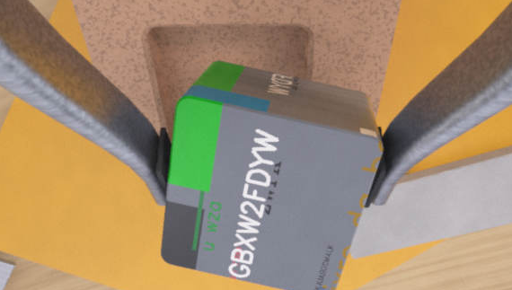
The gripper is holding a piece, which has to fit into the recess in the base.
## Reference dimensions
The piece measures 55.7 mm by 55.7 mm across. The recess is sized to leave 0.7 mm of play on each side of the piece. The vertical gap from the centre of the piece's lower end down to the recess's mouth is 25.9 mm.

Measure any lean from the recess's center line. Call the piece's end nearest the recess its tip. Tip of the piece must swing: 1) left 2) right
1
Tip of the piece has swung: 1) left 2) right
2
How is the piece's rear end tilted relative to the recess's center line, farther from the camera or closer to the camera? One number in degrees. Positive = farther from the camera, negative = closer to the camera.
-21
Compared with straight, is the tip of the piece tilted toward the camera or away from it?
The tip is tilted 21° away from the camera.
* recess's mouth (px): (232, 96)
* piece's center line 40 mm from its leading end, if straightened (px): (276, 242)
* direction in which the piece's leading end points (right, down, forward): [0.11, -0.47, 0.87]
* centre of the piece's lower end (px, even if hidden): (275, 151)
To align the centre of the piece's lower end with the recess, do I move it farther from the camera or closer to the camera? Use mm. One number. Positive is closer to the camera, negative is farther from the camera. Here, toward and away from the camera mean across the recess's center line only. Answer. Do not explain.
4
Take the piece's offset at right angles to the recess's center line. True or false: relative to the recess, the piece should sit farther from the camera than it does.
False
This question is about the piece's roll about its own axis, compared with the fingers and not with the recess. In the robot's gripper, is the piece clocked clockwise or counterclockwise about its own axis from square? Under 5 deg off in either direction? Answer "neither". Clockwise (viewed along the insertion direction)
clockwise
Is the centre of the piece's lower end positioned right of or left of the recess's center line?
right
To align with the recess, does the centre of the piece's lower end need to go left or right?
left
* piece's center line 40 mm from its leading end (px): (262, 205)
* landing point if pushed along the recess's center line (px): (274, 105)
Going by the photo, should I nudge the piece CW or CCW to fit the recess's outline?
Nudge it 10° CCW.
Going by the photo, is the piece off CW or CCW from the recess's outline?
It's off 10° CW.
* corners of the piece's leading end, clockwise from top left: (211, 59), (371, 95), (330, 229), (192, 199)
